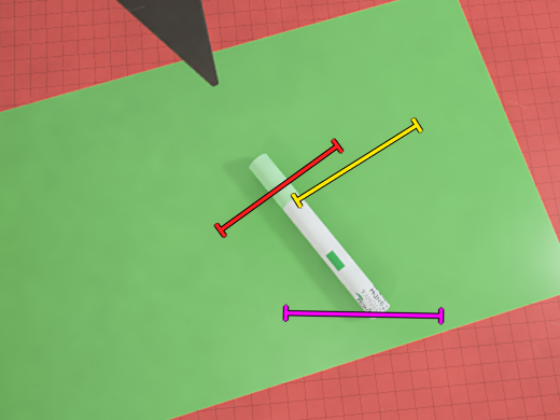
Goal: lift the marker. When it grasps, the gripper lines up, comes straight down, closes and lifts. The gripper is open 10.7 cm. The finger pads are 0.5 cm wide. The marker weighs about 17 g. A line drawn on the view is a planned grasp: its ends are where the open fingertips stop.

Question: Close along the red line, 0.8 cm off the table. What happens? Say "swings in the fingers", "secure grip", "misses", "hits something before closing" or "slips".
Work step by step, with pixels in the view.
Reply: Open fingertips: [220, 230] and [337, 145]
Way in: clear.
The fingers overlap it by 0.8 cm from their tips.
Width at the pads: 1.5 cm
Once gripped, the pads press on it about 5° from head-on.
Weight: about 17 g
Center of mass: [317, 234], 4.4 cm horizontally from the middle of where it's gripped
The pads can hold that.
Answer: secure grip
